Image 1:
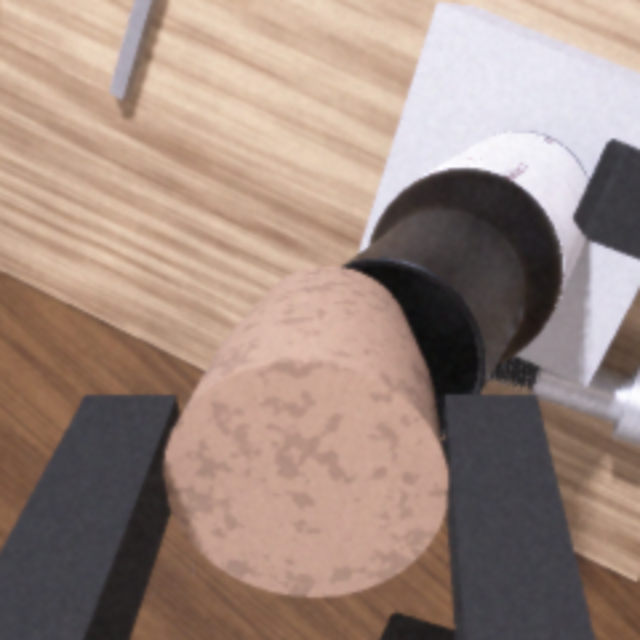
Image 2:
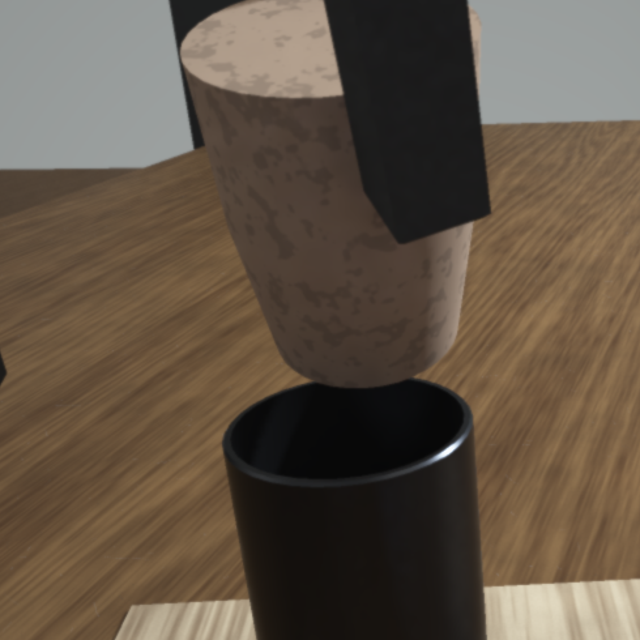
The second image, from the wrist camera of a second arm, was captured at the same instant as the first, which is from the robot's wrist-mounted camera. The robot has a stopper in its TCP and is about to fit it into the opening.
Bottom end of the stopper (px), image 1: (330, 342)
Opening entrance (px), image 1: (387, 358)
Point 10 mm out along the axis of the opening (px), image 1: (370, 377)
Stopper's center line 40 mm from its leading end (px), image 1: (309, 471)
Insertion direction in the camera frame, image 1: [0.29, -0.45, 0.85]
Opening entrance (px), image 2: (347, 422)
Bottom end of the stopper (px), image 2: (367, 328)
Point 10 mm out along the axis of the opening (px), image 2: (340, 358)
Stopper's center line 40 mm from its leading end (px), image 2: (335, 68)
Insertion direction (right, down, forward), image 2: [0.08, 0.92, 0.39]
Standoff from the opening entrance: 11.3 mm
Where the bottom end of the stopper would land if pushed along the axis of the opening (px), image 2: (374, 397)
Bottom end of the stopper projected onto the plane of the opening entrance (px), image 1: (352, 322)
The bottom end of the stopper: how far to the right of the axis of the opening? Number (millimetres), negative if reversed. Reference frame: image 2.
4.3
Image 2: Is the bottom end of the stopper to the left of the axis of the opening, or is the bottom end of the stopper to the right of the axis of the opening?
Right
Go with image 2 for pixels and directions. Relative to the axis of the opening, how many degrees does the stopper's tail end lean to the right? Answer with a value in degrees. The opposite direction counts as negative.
-1
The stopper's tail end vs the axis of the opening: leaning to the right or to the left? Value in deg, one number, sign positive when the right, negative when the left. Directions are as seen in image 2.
-1
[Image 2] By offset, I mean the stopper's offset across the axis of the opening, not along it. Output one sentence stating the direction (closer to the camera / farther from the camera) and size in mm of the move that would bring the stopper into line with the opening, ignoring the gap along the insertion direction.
Move it 7.9 mm closer to the camera.
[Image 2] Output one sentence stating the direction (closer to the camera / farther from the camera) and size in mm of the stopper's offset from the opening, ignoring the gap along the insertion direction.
The stopper is 7.9 mm farther from the camera.
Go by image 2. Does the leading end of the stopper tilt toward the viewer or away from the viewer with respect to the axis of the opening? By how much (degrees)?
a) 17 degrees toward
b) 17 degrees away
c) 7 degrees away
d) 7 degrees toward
b
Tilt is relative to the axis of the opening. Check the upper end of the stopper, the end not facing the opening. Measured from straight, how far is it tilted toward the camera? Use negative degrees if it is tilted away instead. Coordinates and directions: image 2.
17°
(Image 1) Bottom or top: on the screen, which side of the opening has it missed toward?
top
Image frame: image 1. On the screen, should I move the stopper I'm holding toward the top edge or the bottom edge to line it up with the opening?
bottom
